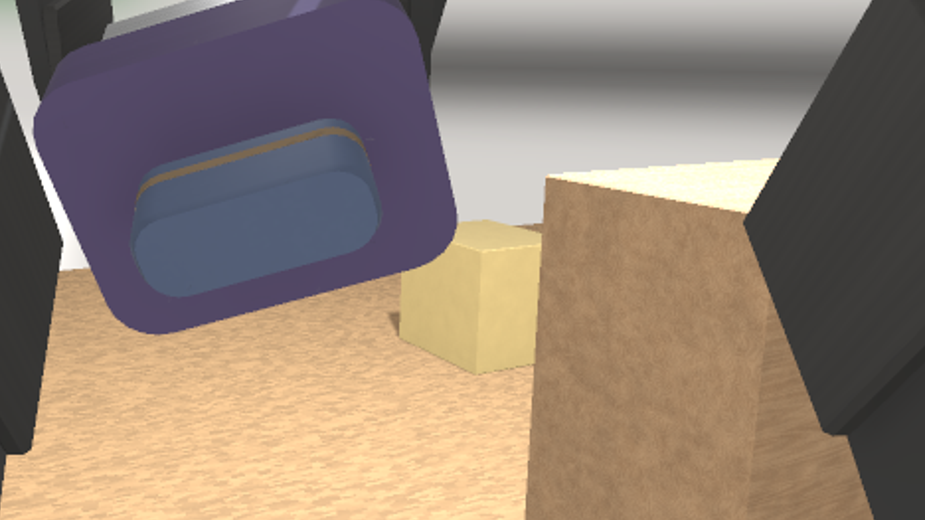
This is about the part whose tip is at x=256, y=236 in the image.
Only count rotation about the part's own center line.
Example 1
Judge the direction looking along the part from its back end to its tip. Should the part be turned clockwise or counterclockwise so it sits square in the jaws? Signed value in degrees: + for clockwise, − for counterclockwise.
-13
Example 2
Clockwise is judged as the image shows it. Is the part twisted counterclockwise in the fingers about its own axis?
Yes
